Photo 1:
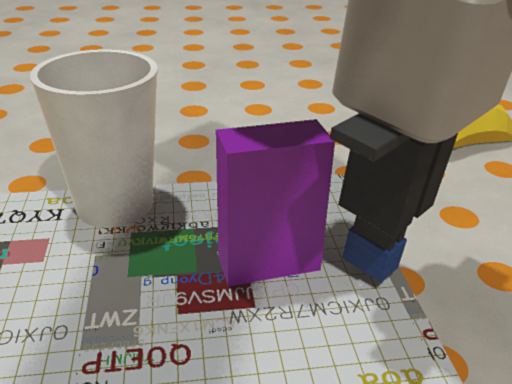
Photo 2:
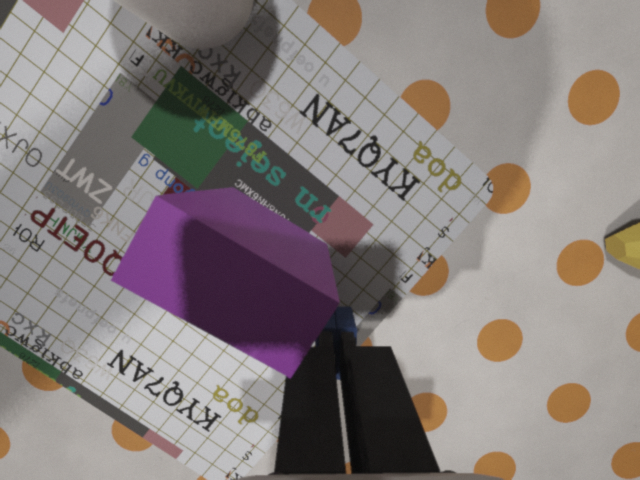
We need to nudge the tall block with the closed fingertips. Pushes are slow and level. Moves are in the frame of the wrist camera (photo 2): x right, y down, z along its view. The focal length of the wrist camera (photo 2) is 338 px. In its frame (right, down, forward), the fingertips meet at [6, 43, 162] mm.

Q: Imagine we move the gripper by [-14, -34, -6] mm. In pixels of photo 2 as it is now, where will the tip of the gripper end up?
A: [302, 260]

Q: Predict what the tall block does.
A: It slides, and turns counterclockwise by about 30° (seen from above).
